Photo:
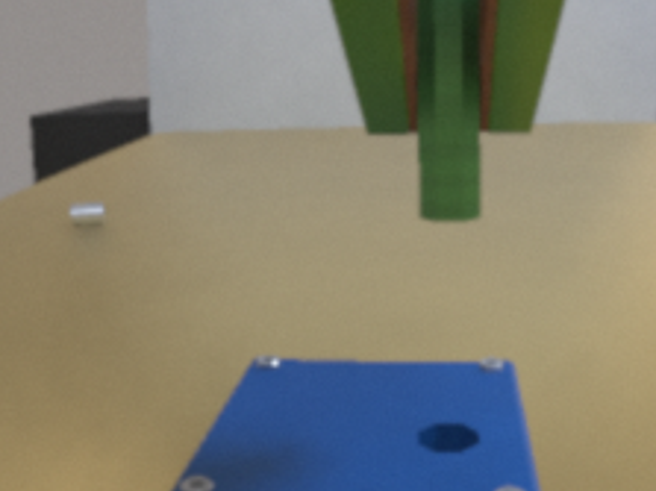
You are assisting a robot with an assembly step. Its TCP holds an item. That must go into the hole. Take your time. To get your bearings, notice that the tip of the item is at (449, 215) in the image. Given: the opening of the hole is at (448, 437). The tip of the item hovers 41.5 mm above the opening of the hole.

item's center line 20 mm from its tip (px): (448, 94)
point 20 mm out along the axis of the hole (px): (447, 336)
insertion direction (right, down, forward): [0.01, 0.99, 0.13]
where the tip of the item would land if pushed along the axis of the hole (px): (450, 437)
